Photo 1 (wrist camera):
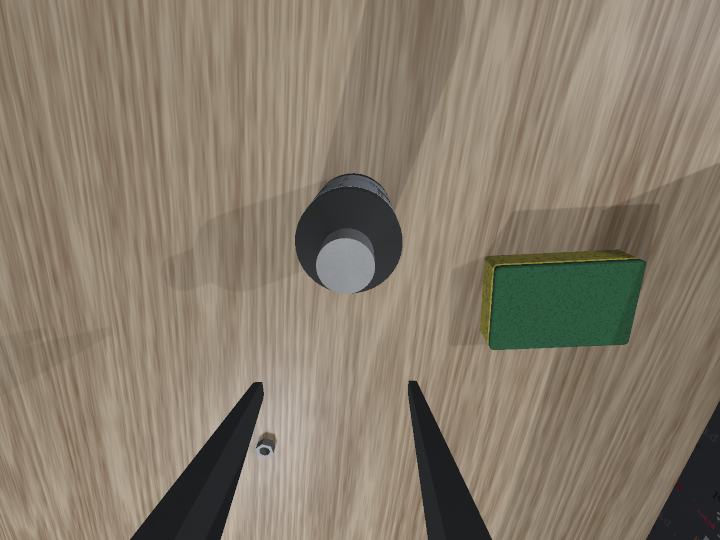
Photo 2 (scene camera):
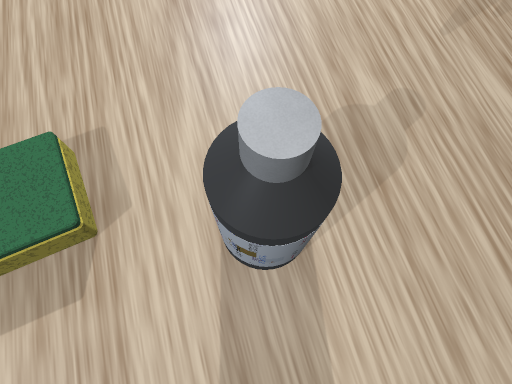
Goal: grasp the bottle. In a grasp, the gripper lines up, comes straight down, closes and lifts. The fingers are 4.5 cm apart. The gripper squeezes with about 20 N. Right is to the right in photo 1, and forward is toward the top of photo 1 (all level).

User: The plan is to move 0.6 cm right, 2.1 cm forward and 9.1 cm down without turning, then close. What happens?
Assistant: It's held firmly, and lifts cleanly.

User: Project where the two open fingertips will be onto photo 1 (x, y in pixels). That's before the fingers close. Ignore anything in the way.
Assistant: [314, 243] and [401, 242]

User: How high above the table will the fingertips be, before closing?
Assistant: 10.8 cm

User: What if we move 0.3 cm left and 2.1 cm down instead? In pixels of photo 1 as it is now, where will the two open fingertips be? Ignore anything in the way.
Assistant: [268, 350] and [392, 349]

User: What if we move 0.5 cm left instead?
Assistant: [247, 387] and [391, 386]
